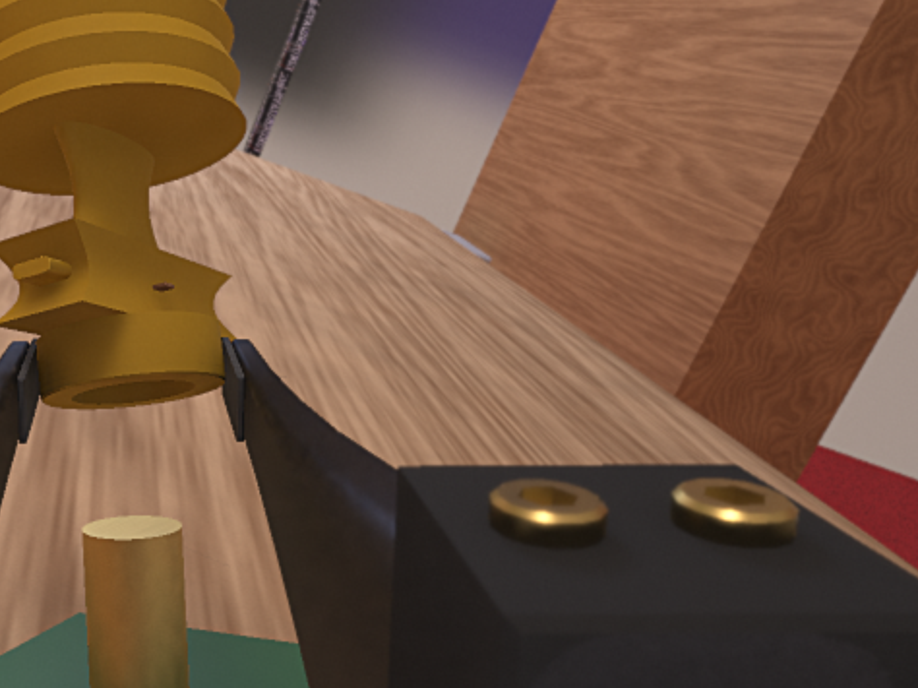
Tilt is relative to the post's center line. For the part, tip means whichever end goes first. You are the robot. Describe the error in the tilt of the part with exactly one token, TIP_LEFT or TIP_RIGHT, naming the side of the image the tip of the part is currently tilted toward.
TIP_RIGHT
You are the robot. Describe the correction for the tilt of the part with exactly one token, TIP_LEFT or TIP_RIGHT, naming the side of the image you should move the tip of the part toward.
TIP_LEFT
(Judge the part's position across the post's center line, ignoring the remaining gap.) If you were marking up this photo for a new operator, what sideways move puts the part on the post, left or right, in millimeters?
Left, 1 mm
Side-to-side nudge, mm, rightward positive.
-1 mm
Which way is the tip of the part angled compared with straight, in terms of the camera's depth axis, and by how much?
Toward the camera, 16°
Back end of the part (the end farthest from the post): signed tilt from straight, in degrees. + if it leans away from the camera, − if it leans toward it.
16°
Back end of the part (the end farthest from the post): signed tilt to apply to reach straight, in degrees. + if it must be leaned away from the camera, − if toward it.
-16°
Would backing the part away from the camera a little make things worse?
No
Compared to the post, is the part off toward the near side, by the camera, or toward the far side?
Toward the near side, 27 mm.
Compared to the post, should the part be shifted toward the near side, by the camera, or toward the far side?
Toward the far side, 27 mm.
